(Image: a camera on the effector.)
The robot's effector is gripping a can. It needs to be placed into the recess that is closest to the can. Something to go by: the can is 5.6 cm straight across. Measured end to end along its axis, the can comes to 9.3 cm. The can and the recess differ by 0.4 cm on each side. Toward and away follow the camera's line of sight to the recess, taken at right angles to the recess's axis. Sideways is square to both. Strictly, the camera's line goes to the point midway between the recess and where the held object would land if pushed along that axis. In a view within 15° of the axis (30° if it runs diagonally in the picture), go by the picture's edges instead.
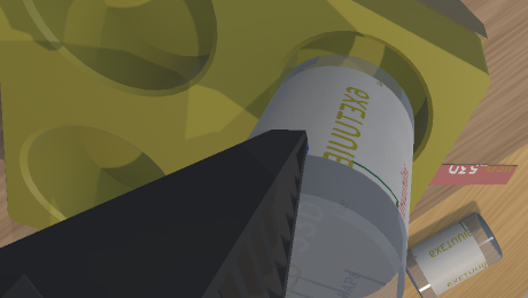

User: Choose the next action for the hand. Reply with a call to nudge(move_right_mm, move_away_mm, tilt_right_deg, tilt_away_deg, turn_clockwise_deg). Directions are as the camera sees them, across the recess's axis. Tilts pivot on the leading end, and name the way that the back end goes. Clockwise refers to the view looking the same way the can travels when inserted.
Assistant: nudge(1.8, 0.1, 0, 0, 0)
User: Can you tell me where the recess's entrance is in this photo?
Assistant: (352, 115)
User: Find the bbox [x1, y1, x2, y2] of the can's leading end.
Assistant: [281, 58, 409, 175]
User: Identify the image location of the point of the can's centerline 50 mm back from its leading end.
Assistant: (324, 191)
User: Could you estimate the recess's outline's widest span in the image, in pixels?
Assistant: 158 px
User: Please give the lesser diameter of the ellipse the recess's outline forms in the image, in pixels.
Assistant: 138 px
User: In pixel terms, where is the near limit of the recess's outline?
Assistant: (374, 42)
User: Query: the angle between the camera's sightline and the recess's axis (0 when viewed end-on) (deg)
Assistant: 27.0°
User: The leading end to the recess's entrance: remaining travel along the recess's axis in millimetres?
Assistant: 7.8 mm
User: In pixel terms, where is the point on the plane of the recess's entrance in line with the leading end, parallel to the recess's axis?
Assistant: (348, 113)
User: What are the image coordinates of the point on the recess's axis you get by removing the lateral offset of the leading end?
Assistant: (350, 123)
